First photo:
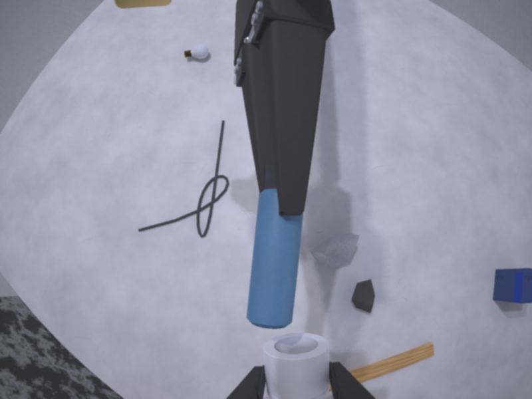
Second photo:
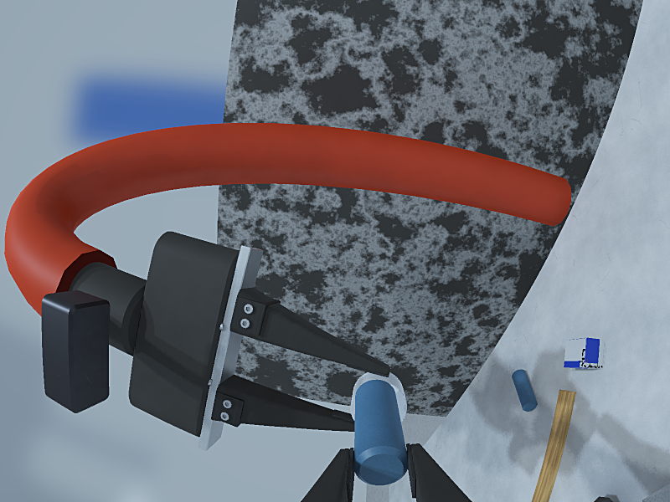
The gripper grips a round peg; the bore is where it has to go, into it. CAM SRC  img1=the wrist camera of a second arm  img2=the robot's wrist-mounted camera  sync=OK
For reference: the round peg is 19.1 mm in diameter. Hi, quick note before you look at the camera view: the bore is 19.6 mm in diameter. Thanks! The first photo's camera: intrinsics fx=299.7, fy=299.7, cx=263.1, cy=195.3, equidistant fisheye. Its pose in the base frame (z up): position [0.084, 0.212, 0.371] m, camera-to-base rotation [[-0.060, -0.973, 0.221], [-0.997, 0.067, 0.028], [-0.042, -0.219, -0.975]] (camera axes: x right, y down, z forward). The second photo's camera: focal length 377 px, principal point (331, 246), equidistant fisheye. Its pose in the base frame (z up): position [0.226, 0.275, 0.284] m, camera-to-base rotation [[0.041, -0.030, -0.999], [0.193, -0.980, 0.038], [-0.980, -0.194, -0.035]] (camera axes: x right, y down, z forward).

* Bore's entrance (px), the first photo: (296, 344)
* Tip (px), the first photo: (268, 323)
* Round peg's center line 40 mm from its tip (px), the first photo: (278, 229)
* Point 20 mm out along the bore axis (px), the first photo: (294, 302)
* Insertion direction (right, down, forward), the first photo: [0.07, 0.99, -0.08]
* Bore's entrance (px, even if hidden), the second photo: (378, 408)
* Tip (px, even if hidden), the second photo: (375, 395)
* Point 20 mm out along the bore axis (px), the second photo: (379, 423)
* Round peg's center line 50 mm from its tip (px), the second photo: (380, 460)
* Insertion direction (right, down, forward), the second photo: [0.10, 0.06, 0.99]
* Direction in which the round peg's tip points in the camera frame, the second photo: [0.06, -0.12, 0.99]
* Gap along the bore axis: 12.7 mm
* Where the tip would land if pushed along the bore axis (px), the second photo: (375, 387)
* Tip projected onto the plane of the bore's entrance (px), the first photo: (270, 350)

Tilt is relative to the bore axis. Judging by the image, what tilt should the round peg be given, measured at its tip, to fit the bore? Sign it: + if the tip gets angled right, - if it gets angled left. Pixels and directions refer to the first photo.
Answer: 9°

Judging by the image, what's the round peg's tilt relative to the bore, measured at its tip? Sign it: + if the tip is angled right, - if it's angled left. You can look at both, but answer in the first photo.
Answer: -9°

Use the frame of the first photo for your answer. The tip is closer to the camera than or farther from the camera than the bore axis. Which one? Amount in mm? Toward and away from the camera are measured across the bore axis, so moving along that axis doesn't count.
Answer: Closer, 4.5 mm

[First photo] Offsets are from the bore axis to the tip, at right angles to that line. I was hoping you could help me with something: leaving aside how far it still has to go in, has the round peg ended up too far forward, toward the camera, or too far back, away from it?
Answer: forward

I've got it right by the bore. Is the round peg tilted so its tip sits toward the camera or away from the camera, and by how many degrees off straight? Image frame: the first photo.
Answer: Tip toward the camera, 4°

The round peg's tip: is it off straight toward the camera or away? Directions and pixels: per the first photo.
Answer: Toward, by 4°.

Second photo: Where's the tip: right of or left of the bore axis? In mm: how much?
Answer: Left, 1.5 mm

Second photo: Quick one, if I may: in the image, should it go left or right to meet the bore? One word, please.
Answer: right
